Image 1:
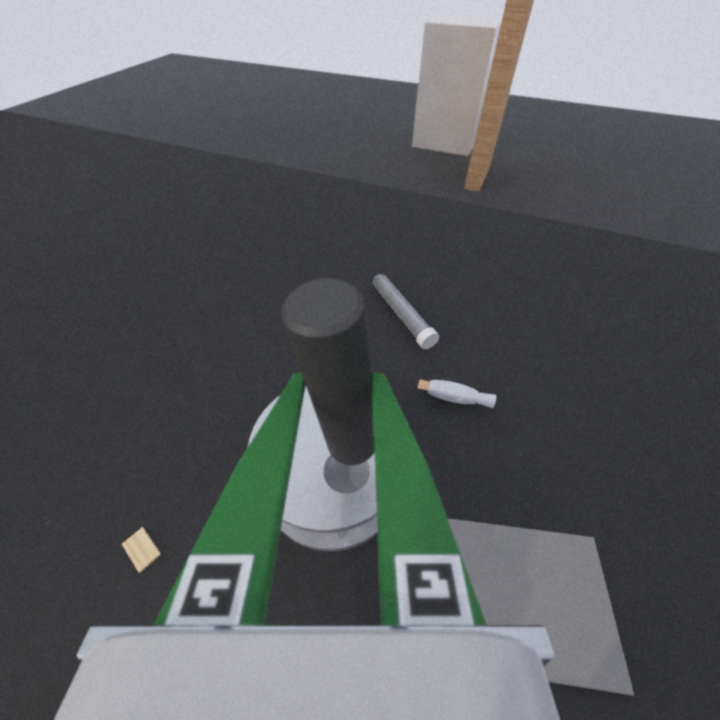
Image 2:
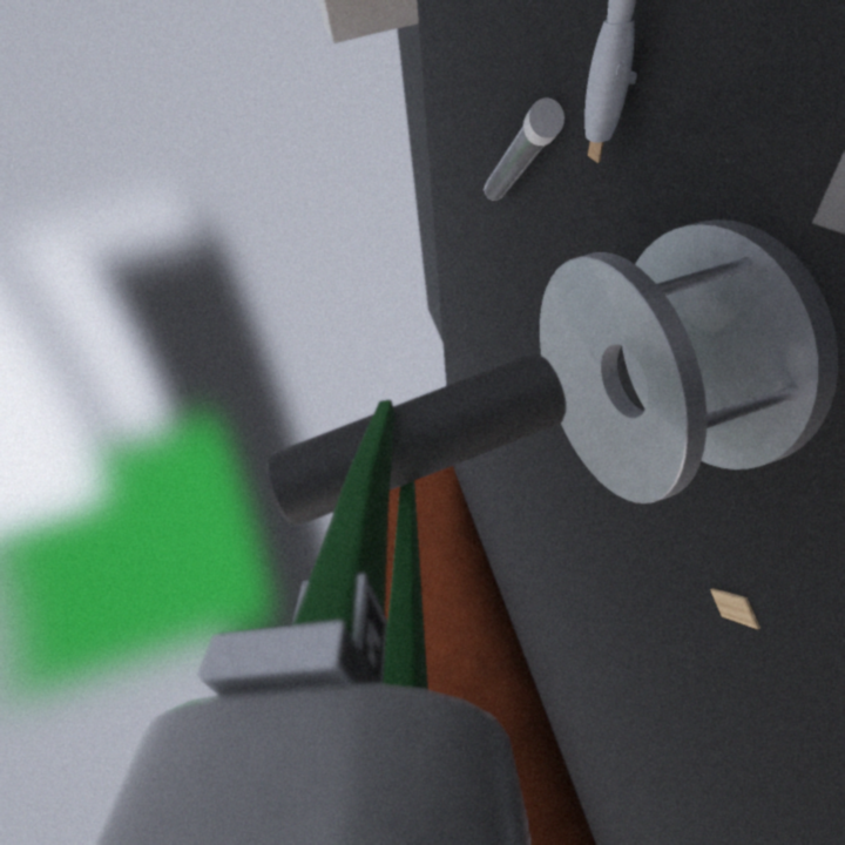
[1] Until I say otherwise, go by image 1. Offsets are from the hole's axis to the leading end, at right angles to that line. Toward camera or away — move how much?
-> 5.0 mm toward the camera.

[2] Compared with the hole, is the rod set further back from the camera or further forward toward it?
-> Further back

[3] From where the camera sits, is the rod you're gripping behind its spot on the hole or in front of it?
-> Behind

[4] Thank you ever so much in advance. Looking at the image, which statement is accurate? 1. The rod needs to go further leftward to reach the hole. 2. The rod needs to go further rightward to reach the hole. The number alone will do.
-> 1

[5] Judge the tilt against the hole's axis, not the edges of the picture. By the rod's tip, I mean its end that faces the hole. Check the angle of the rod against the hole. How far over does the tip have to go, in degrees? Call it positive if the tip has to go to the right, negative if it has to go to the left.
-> -5°

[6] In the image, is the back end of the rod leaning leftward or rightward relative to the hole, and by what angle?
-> Leftward, 5°
